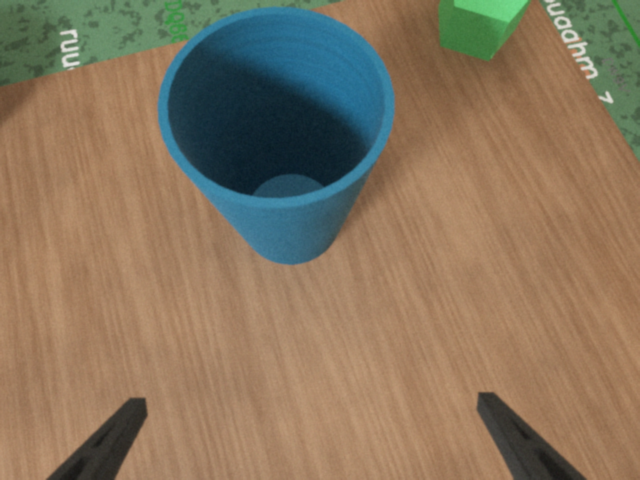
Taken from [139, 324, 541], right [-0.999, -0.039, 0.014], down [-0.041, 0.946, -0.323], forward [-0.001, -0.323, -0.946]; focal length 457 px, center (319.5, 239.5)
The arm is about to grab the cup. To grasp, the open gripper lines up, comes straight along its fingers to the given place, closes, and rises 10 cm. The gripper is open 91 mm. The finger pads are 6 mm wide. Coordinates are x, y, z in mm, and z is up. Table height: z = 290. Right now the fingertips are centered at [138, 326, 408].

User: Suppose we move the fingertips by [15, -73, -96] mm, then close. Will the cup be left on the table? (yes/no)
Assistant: yes

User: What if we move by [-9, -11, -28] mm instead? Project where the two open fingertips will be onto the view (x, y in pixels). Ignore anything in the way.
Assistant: [208, 370] and [474, 366]

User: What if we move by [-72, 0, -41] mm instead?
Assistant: [385, 412] and [636, 407]

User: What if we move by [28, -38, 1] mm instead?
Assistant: [72, 265] and [375, 262]

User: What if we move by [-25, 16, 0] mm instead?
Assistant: [233, 475] and [576, 468]

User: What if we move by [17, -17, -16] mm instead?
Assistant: [119, 345] and [404, 341]

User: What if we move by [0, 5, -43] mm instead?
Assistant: [185, 417] and [438, 413]

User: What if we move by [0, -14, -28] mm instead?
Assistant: [182, 360] and [446, 357]
